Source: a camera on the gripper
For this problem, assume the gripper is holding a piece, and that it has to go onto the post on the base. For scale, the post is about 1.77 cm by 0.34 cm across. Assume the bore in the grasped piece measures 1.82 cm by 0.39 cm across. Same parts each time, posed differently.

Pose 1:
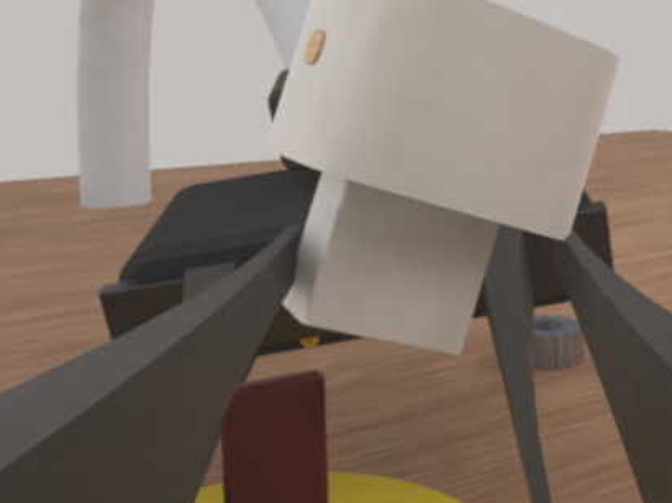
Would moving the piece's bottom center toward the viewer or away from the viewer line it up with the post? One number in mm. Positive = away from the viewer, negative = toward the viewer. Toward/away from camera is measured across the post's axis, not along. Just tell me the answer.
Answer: 6
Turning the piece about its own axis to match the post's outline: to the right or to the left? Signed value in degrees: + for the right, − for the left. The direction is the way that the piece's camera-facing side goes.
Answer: 1.1
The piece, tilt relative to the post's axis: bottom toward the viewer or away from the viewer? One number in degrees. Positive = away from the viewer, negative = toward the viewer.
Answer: -4.7
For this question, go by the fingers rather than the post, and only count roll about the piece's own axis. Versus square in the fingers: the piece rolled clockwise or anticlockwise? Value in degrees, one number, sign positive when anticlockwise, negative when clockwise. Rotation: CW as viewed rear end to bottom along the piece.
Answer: 25.4
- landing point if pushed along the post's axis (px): (372, 384)
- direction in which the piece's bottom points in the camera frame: [-0.29, 0.96, -0.05]

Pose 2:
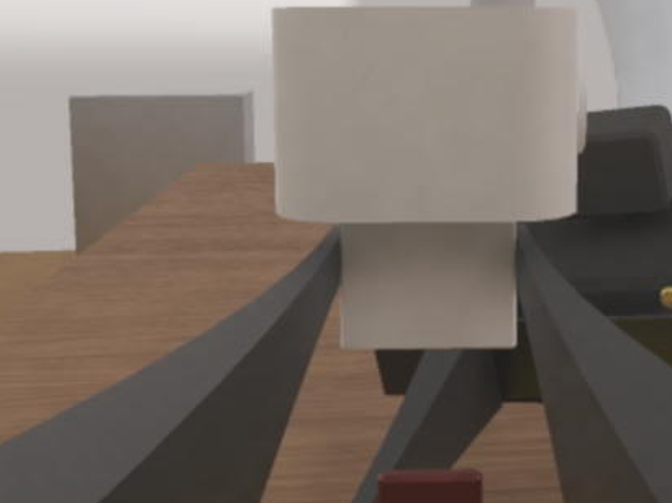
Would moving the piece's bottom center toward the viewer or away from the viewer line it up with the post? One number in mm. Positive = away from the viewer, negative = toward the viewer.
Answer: 0
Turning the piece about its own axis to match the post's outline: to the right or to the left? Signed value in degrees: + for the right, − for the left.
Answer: 0.0
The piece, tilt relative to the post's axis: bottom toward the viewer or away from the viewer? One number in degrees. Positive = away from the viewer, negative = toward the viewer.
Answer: 0.0
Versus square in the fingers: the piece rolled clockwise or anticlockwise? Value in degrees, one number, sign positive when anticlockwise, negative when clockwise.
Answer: 0.0
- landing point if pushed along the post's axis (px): (430, 471)
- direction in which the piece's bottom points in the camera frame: [0.00, 0.99, 0.10]

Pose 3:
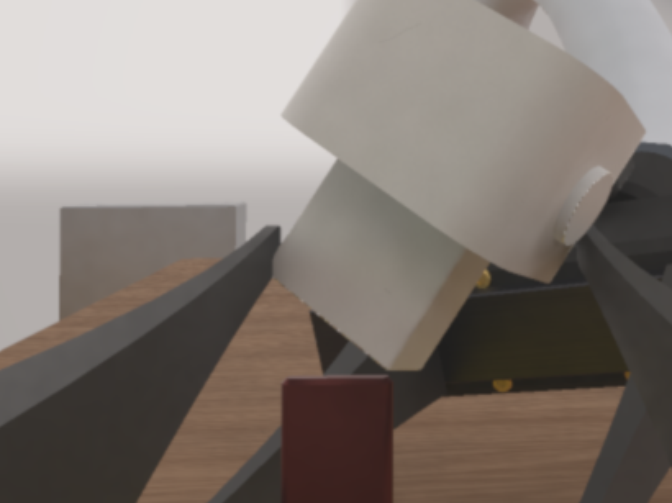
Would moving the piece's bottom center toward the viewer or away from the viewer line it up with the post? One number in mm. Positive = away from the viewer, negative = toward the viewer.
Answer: -4
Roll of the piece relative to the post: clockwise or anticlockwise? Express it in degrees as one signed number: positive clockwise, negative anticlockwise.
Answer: 24.1
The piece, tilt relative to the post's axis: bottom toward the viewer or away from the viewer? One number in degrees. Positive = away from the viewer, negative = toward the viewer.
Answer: 6.3
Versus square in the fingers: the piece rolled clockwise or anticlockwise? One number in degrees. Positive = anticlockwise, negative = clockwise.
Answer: -24.6
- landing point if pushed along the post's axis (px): (342, 371)
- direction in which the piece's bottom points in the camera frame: [-0.54, 0.84, -0.02]
